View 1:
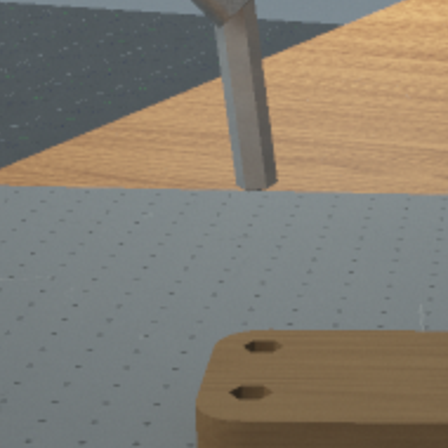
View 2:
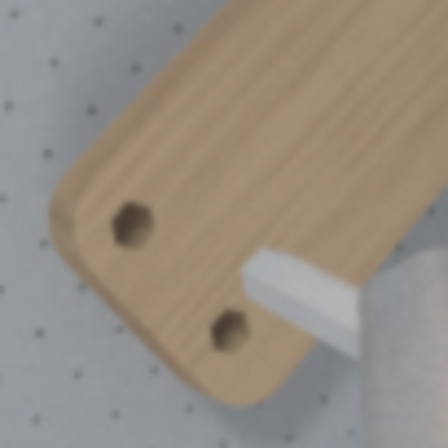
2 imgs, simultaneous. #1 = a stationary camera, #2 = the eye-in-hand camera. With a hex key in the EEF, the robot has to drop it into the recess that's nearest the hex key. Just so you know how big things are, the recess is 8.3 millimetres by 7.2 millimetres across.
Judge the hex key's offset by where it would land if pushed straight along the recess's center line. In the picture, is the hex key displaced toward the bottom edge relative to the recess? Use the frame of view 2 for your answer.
Yes
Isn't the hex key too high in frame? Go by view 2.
No
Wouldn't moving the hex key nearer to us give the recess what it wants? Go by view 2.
Yes
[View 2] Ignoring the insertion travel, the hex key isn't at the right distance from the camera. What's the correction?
Bring it closer to the camera.
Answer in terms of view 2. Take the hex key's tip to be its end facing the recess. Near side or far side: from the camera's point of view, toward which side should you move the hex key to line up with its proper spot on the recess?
Near side
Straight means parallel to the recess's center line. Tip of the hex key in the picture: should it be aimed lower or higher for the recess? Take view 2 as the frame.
lower
